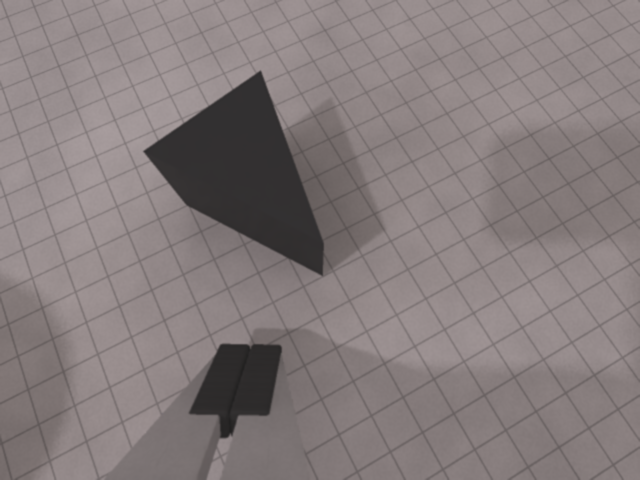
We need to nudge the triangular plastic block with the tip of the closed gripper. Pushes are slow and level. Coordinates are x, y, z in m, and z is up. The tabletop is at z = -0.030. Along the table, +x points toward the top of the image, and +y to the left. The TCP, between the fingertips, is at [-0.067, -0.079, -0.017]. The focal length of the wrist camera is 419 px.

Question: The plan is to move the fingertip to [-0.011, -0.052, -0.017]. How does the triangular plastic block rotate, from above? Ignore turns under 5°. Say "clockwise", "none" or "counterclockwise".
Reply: clockwise

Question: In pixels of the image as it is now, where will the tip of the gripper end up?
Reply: [177, 183]
